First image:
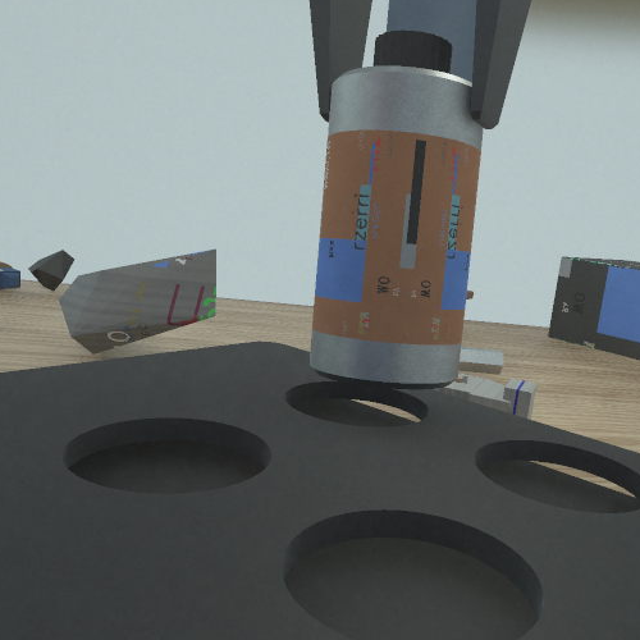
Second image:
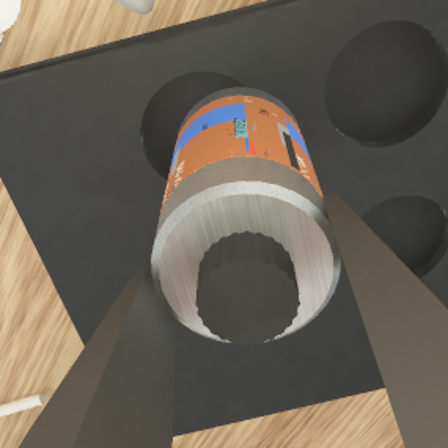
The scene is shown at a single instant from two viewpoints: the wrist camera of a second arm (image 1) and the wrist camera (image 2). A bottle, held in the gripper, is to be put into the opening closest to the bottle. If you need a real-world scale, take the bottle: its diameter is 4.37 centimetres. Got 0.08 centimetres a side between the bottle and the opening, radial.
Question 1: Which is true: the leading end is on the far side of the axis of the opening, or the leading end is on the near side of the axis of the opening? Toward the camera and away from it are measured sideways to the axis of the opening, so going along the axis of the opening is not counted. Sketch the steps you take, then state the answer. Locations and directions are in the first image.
The first image: leading end at x=383, y=376, opening at x=357, y=401
The second image: leading end at x=239, y=149, opening at x=203, y=134
Let g be the gap along the axis, d the offset away from the first image's camera, and s the offset to the right in the first image
s ≈ 6.7 mm
In the first image it looks 8.3 mm out along the axis: 0.96 g + 0.29 d = 8.3
In the second image it looks 6.8 mm out along the axis: 0.35 g - 0.7 d - 0.62 s = 6.8
Solving: g = 11.6 mm, d = -9.8 mm
Answer: near side

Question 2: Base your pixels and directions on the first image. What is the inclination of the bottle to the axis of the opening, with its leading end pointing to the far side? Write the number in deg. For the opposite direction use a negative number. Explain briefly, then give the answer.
If it were straight, the bottle would be seen about 75° from end-on
It's seen about 81° from end-on
Its rear end leans 81 - 75 = 6° to the far side, so its leading end points to the near side
Answer: -6

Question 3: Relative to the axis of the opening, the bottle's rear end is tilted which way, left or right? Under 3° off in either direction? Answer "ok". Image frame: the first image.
ok
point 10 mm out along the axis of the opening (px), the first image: x=361, y=371
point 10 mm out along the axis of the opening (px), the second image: x=205, y=145
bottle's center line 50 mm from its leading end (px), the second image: x=242, y=211
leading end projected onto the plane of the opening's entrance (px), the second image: x=235, y=136
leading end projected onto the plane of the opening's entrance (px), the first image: x=378, y=414

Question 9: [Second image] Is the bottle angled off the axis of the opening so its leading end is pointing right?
yes

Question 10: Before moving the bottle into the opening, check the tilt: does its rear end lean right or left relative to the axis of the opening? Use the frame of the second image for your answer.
left
